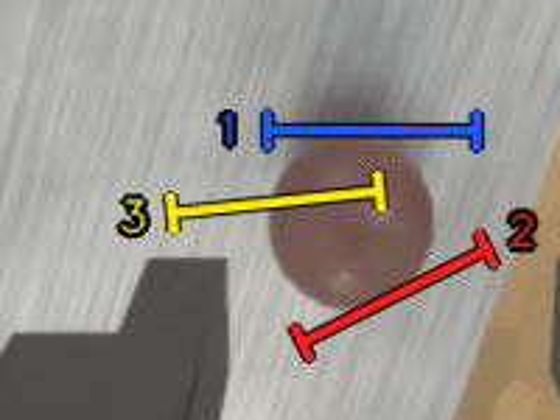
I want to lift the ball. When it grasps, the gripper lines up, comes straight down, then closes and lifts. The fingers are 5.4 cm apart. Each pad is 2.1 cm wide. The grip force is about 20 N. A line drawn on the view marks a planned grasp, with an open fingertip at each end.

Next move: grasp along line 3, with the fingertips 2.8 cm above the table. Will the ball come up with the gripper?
No
